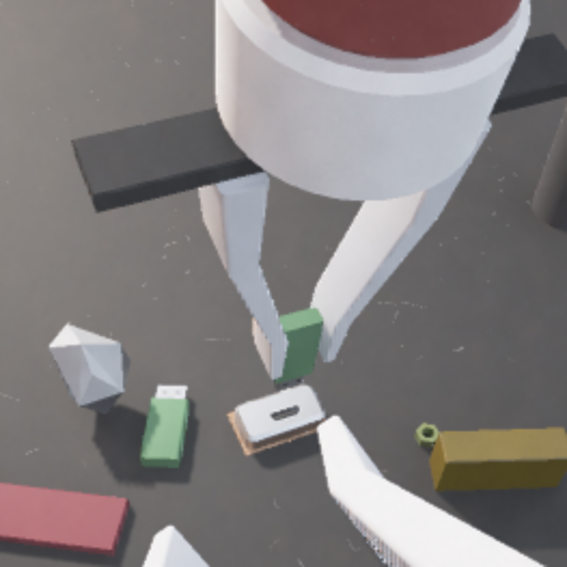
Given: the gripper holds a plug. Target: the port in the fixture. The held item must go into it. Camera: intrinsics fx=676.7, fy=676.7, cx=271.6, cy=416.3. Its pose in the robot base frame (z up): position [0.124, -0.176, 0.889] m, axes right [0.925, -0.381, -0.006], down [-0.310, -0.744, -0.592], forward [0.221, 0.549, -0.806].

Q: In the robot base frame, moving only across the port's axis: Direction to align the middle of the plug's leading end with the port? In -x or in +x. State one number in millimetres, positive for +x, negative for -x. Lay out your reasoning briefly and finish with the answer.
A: Move right ≈ -0.2 mm, along [0.88, -0.46, -0.05]
Move away from the camera ≈ 0.1 mm, along [0.47, 0.88, 0.09]
x: -0.2 × 0.88 + 0.1 × 0.47 = -0.1 mm
Final answer: -0.1
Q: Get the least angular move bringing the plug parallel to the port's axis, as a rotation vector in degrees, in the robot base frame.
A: [0, -3, 0]
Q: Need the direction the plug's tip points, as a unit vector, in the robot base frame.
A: [-0.05, 0.10, -0.99]
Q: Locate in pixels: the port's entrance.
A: (285, 413)
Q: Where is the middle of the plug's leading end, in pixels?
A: (288, 384)
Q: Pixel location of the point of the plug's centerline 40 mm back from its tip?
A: (299, 325)
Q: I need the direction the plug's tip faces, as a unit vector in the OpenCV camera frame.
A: [-0.08, 0.53, 0.85]
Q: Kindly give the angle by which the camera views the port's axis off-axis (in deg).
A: 31 degrees
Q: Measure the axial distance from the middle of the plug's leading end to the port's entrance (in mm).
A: 25.2 mm
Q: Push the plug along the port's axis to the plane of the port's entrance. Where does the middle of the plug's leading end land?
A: (285, 413)
